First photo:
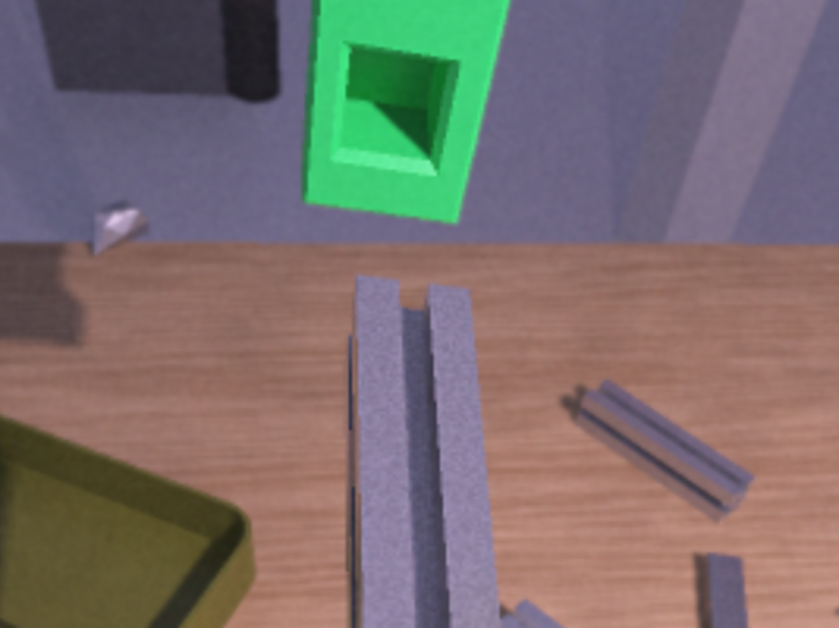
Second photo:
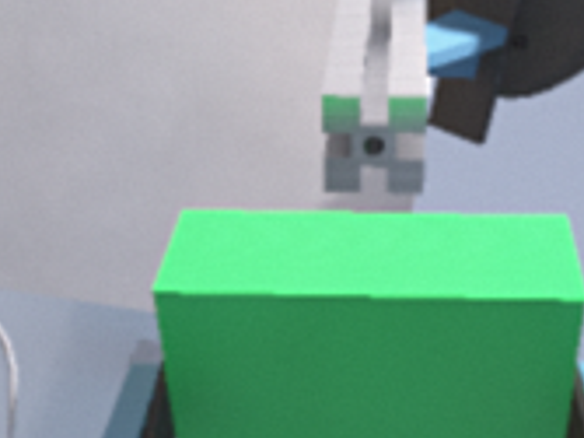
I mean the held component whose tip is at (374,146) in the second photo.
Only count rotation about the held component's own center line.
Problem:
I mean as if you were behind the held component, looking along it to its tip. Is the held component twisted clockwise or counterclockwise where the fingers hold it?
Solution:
clockwise

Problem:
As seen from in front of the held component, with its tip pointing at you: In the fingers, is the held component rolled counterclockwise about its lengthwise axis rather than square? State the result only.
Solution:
yes

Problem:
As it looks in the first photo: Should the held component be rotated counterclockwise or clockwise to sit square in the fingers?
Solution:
counterclockwise
